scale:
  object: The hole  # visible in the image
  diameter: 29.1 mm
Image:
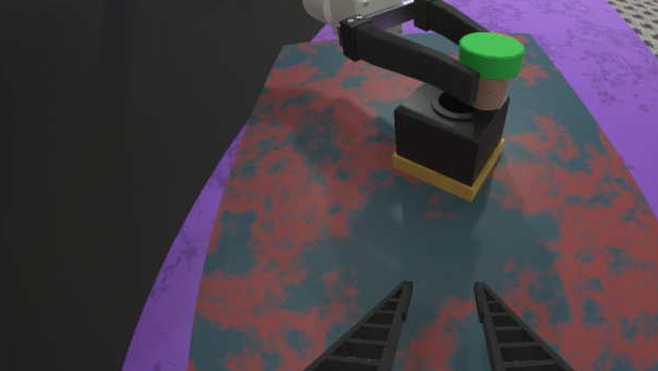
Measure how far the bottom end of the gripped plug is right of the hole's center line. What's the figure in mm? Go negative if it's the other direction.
17.4
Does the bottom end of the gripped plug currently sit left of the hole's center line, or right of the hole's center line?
Right
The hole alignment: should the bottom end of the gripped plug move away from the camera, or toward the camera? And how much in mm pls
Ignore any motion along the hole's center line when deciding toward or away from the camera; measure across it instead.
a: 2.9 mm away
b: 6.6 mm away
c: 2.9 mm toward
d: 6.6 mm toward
a
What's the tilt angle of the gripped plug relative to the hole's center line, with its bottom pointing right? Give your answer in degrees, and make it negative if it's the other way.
1.0
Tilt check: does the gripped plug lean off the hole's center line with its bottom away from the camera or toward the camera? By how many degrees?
2.9° toward
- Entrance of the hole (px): (459, 100)
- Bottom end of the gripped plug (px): (485, 101)
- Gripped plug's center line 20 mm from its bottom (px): (488, 75)
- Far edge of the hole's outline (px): (461, 89)
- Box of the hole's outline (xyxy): [438, 89, 480, 113]
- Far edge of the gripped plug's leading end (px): (485, 92)
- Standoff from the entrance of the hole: 4.5 mm
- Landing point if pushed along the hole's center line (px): (484, 106)
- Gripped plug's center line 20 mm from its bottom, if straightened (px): (489, 75)
